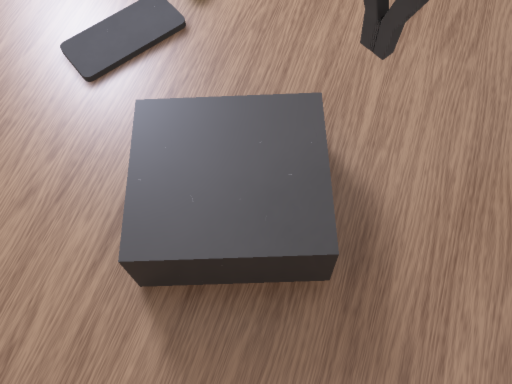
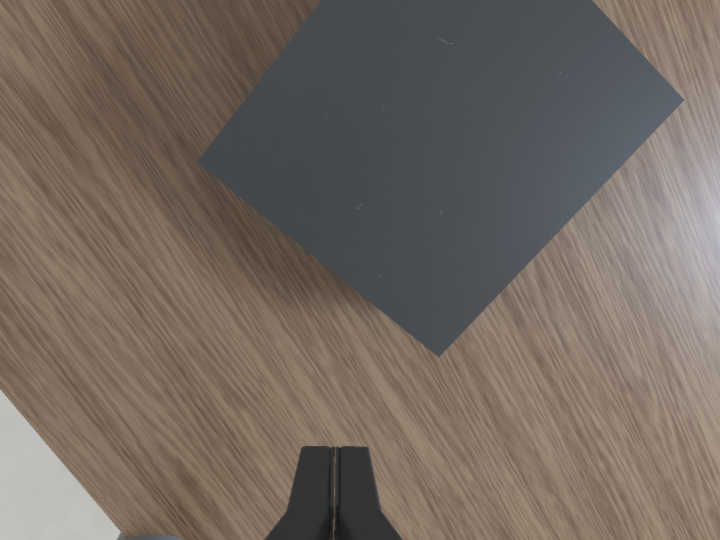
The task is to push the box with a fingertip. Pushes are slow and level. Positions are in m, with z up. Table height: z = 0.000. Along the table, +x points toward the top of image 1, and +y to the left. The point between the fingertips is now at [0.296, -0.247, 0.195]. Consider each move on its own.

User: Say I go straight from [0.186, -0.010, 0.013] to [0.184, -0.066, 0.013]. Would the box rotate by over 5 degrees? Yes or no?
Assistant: Yes

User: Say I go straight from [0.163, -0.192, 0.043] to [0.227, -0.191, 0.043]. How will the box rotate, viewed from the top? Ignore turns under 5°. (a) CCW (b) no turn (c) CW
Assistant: a

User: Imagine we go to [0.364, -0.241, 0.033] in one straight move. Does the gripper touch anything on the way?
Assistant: No.

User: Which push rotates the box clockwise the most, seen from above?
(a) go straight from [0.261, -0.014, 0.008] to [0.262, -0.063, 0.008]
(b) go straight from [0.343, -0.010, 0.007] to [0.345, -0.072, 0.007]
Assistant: (b)

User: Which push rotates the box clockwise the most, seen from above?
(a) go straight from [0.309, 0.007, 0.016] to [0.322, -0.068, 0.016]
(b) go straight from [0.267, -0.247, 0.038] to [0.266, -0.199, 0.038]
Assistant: (a)

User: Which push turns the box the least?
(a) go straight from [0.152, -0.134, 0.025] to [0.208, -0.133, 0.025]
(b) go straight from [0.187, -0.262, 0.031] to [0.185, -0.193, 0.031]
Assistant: (a)
